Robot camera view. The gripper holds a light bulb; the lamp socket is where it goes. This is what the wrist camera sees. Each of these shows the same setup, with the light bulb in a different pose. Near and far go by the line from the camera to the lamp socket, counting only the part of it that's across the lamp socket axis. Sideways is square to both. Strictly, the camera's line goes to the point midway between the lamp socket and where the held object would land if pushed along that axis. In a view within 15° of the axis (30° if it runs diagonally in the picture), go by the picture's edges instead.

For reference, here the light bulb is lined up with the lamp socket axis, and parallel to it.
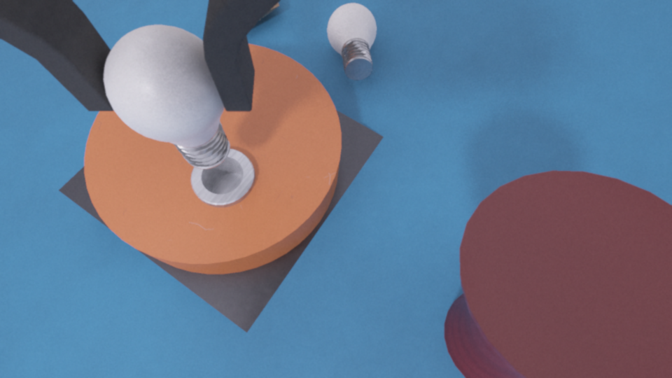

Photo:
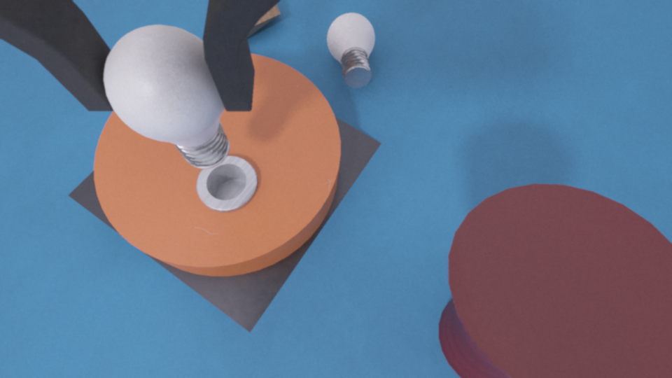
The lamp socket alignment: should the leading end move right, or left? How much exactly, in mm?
right, 0.1 mm

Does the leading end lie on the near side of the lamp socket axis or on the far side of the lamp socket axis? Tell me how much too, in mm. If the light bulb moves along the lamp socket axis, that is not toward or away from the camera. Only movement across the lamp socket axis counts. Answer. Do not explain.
far side, 0.1 mm

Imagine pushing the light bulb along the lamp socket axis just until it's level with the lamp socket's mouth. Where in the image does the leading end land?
(226, 181)

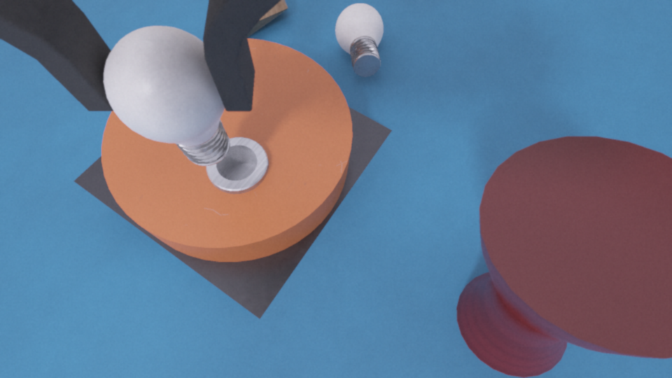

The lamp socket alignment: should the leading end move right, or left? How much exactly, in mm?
right, 6.1 mm

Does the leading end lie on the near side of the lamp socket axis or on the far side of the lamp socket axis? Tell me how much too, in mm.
near side, 2.0 mm

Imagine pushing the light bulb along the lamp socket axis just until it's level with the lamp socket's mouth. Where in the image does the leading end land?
(222, 174)

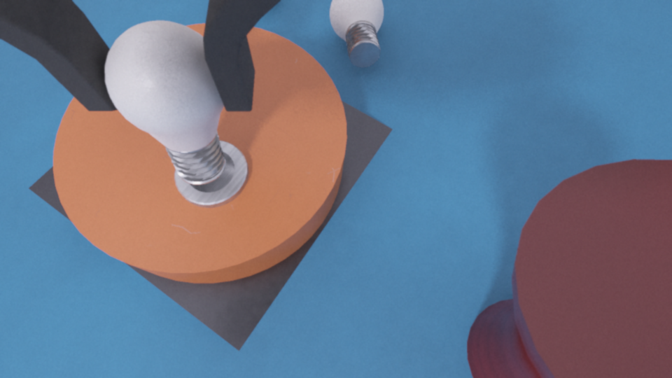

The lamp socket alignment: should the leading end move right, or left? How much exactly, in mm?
right, 1.1 mm

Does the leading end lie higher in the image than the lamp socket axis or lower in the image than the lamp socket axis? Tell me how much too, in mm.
lower, 1.1 mm

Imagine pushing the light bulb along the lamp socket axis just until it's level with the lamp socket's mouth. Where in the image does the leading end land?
(206, 173)
